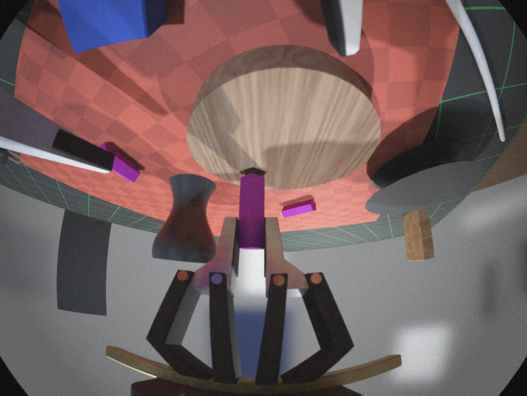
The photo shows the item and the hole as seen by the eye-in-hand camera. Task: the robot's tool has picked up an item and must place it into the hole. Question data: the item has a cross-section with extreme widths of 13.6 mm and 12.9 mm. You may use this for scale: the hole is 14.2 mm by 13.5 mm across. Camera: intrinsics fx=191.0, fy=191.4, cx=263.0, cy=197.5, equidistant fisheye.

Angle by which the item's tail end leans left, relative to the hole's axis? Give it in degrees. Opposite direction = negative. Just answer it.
0
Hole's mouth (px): (253, 173)
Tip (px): (252, 178)
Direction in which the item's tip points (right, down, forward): [0.00, -0.94, 0.35]
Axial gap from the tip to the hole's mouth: 0.003 m
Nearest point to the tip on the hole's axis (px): (253, 178)
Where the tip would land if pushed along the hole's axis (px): (252, 173)
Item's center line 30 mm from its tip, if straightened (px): (251, 230)
